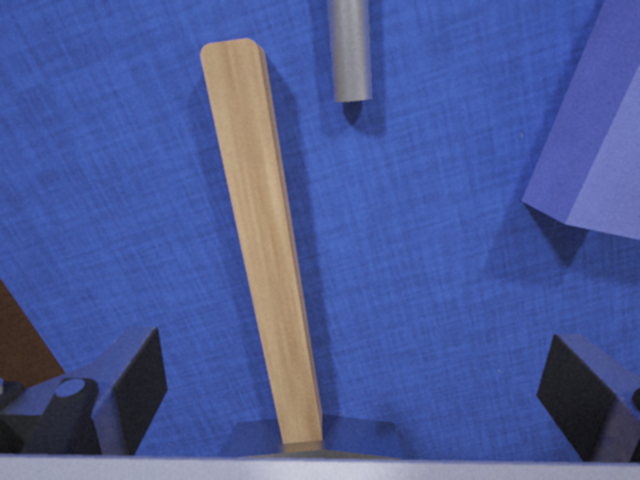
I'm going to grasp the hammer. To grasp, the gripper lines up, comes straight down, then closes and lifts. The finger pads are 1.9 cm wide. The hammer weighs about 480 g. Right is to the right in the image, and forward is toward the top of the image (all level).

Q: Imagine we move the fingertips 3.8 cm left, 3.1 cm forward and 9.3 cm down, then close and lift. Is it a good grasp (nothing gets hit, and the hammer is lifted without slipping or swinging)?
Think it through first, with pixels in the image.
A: Open fingertips: [147, 168] and [361, 172]
Their height above the table: 1.5 cm
Way in: clear.
The fingers overlap it by 0.4 cm from their tips.
Width at the pads: 2.5 cm
Once gripped, the pads press on it about 5° from head-on.
Weight: about 480 g
Center of mass: [297, 430], 16.0 cm horizontally from the middle of where it's gripped
That's more twist than the pads can resist.
Answer: No.
